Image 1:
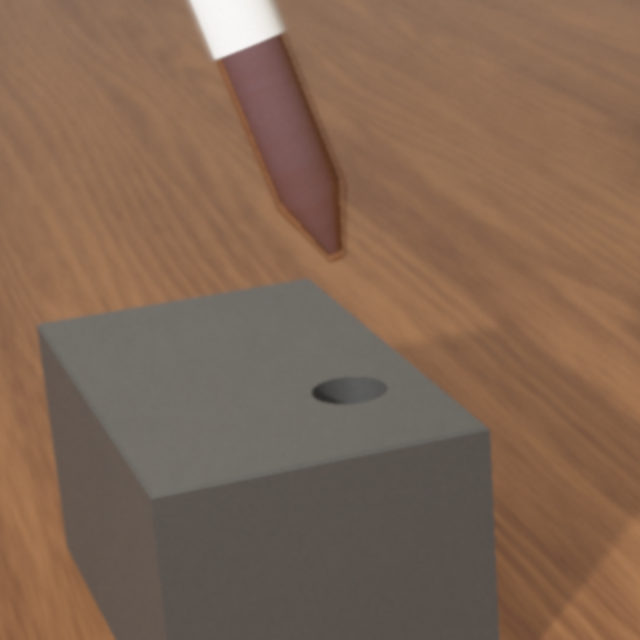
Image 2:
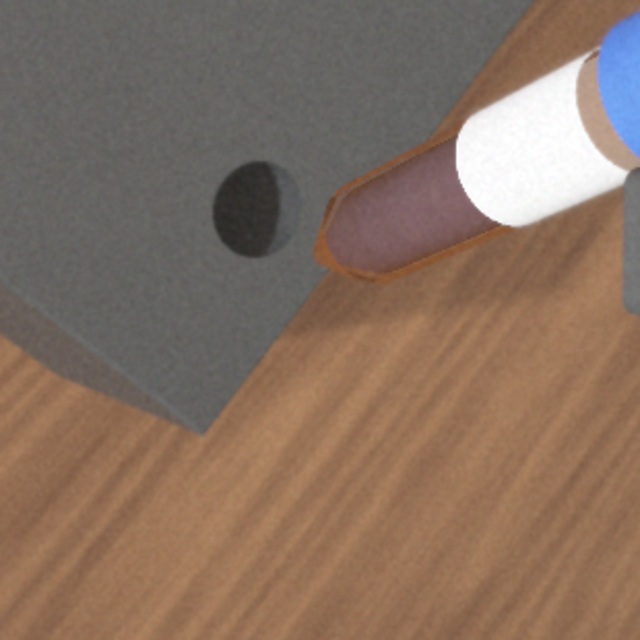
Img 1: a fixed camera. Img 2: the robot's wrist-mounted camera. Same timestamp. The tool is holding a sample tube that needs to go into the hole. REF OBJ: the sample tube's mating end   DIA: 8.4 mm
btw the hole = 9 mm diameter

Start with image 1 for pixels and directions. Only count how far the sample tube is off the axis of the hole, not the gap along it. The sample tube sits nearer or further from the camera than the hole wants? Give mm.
Nearer, 4.3 mm.

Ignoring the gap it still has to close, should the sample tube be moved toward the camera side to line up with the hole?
No

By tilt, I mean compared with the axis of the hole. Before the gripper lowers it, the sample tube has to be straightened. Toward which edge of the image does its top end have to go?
Right

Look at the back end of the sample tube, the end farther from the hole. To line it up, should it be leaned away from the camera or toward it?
Toward it
